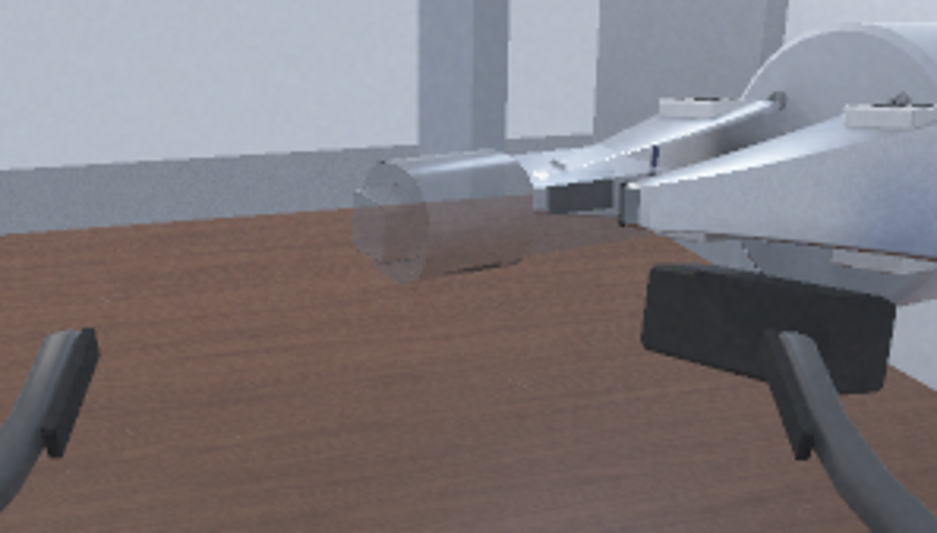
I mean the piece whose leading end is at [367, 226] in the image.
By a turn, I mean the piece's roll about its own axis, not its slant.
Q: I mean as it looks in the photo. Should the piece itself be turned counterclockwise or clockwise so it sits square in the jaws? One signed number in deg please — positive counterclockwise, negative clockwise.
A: 13

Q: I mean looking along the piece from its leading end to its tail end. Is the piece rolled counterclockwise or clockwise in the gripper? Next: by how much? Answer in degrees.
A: Clockwise, 13 degrees
